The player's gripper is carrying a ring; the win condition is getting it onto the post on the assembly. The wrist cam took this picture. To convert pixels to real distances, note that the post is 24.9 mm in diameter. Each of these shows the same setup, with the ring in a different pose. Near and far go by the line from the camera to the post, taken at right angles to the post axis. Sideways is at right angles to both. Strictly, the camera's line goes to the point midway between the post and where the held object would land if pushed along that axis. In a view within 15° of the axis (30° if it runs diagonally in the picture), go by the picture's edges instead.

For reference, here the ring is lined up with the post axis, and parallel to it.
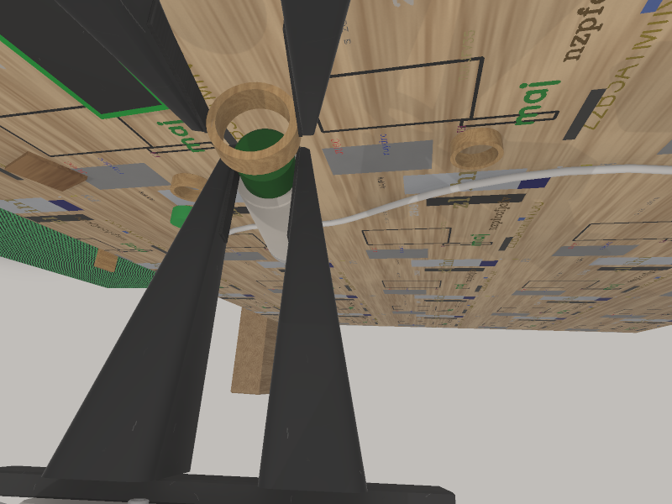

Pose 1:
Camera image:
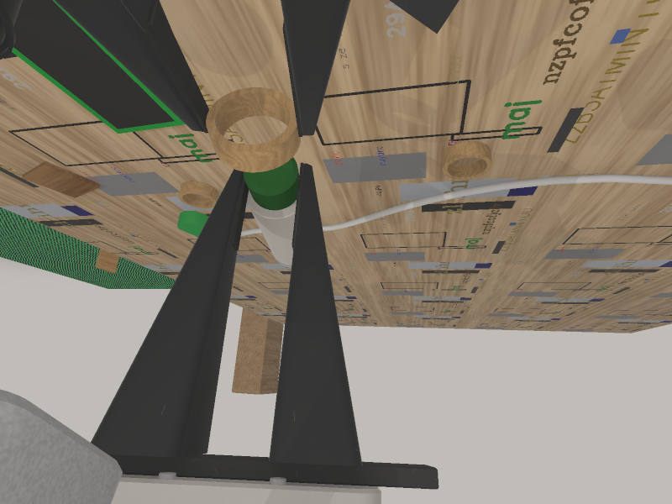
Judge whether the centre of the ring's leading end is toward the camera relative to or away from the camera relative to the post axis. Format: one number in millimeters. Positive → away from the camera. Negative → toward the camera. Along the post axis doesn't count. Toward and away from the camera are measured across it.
-4
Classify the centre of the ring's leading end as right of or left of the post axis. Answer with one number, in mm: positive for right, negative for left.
-1
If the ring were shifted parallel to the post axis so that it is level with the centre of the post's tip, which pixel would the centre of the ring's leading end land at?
(269, 176)

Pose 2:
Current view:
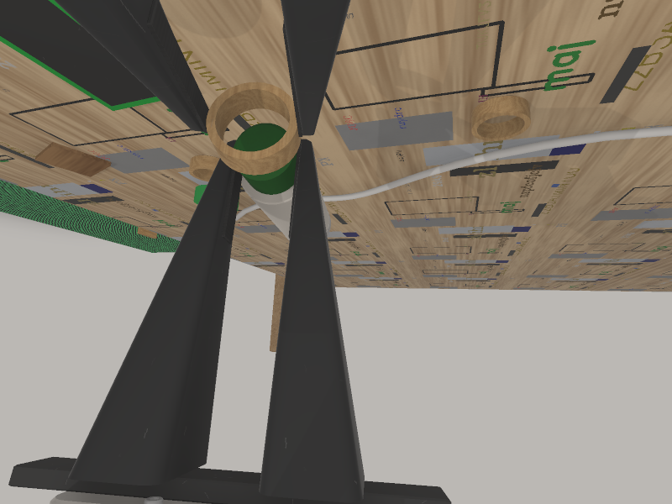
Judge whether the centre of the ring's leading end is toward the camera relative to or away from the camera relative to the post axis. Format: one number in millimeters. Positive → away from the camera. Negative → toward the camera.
+2
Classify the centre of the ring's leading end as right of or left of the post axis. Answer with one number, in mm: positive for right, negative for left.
+1
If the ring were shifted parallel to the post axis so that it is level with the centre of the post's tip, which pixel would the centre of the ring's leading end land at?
(262, 143)

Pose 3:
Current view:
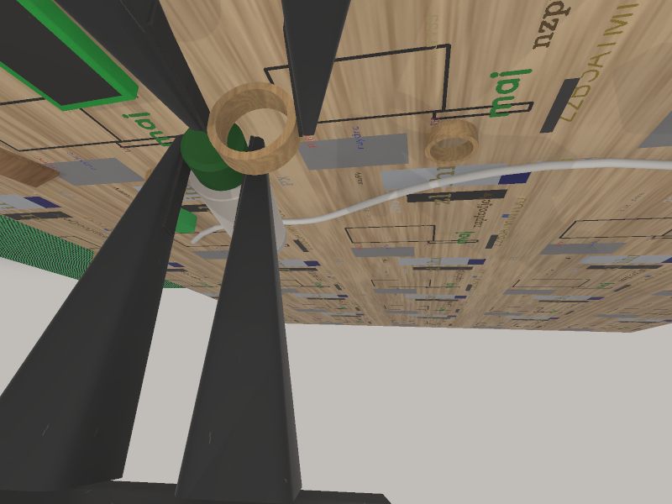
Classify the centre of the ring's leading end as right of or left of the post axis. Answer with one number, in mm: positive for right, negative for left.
+18
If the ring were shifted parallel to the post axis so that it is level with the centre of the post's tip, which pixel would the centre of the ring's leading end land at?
(261, 140)

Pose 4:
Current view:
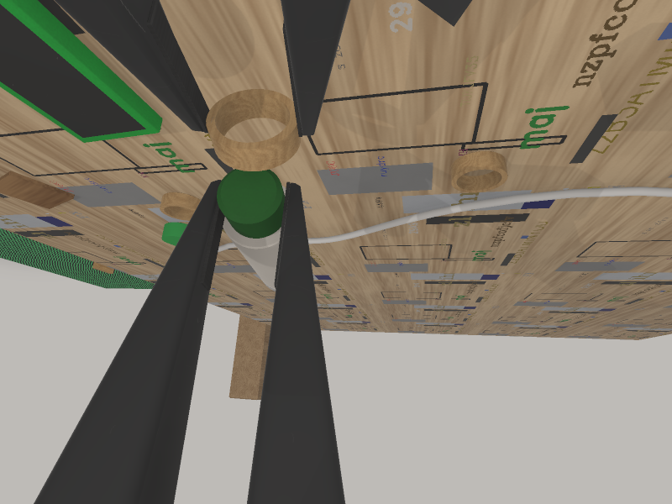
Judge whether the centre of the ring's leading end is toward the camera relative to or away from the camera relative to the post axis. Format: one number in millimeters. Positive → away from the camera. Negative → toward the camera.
+17
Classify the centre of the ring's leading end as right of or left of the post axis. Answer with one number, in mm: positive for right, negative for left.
+10
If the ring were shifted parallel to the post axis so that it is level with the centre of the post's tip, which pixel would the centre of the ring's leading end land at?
(259, 146)

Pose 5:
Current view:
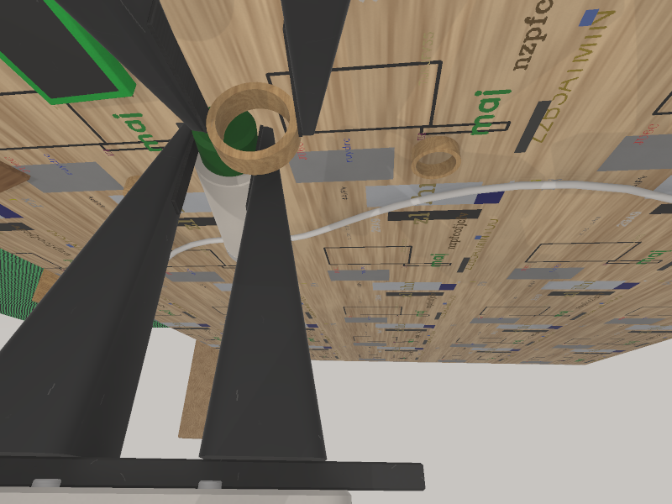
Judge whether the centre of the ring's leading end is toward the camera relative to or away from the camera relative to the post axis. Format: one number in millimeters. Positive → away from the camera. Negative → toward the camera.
-11
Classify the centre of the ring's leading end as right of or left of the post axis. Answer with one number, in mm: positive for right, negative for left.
+12
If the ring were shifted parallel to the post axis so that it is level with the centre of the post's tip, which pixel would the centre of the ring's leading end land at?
(258, 141)

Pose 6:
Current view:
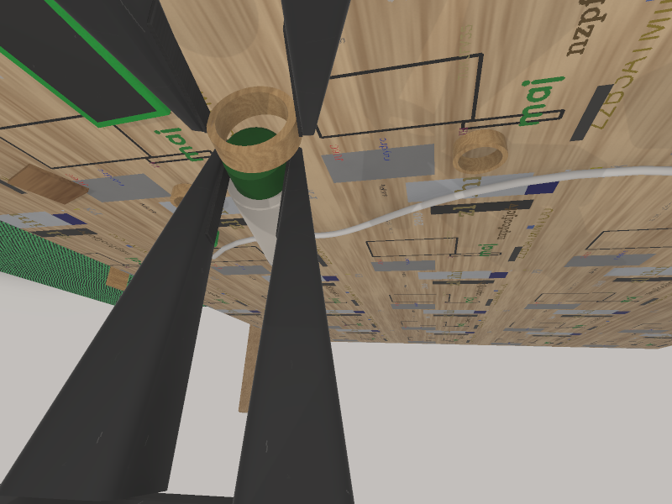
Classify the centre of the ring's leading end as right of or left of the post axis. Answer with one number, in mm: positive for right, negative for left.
+4
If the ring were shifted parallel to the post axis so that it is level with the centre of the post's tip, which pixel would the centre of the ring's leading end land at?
(262, 146)

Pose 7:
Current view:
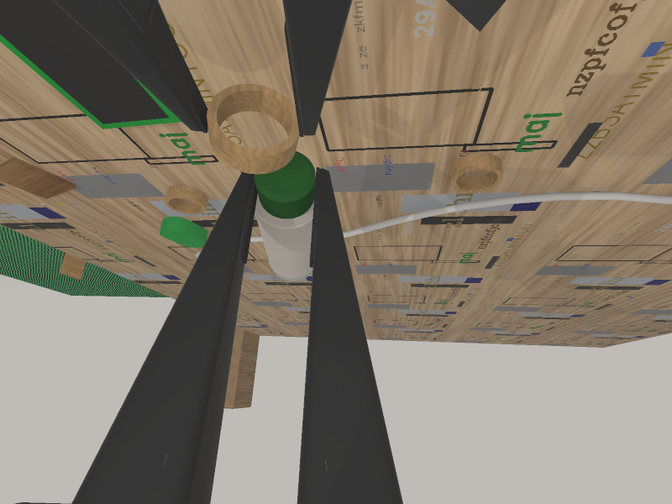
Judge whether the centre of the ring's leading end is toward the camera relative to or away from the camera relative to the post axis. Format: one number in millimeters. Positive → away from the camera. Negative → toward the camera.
+9
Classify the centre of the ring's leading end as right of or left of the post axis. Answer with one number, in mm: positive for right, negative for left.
-10
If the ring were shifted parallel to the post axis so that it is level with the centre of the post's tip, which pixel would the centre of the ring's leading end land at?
(257, 155)
